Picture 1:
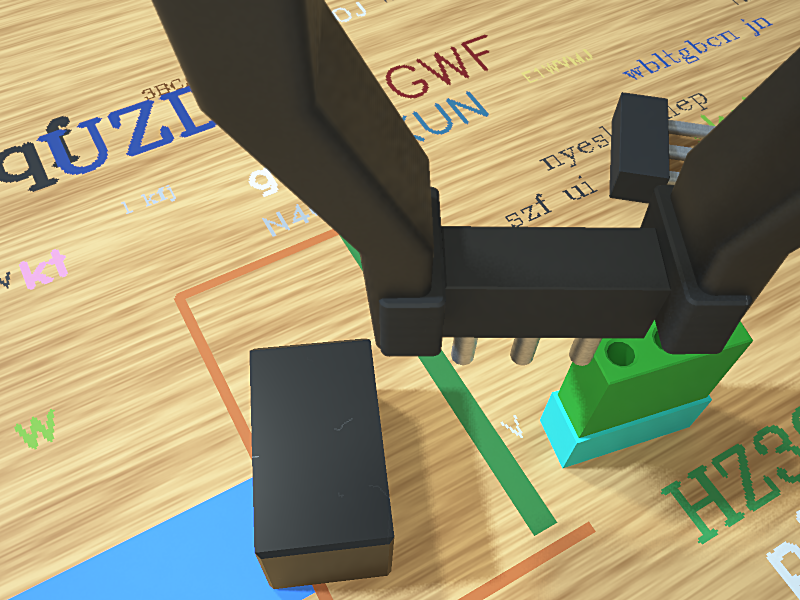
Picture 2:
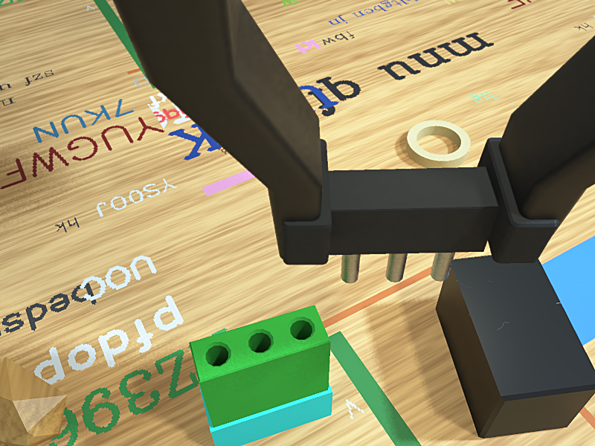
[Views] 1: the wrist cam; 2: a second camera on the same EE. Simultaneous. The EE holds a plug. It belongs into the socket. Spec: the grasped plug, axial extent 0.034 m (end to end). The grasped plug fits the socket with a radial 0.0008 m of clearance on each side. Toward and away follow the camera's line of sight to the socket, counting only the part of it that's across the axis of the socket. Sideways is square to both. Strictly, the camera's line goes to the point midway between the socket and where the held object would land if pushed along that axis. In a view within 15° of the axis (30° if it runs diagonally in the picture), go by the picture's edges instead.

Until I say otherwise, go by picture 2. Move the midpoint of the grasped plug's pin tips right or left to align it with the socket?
Left
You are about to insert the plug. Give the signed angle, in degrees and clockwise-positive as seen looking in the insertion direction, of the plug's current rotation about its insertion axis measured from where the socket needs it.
+18.0°
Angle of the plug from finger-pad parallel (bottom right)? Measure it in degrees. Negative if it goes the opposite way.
1.4
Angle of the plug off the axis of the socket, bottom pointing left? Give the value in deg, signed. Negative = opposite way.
0.0
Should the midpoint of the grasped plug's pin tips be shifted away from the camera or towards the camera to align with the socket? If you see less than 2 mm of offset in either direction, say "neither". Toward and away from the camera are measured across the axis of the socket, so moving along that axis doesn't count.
Towards
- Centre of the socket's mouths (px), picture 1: [669, 338]
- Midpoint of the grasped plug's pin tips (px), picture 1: [521, 355]
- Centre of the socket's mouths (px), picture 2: [259, 341]
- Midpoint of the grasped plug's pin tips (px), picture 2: [394, 275]
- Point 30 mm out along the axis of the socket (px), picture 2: [250, 276]
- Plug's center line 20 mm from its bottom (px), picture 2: [403, 227]
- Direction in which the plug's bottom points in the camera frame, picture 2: [0.02, 0.66, 0.76]
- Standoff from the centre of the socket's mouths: 13 mm
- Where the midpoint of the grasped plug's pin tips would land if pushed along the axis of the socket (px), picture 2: [389, 302]
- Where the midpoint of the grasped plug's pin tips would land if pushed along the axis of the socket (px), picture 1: [511, 384]
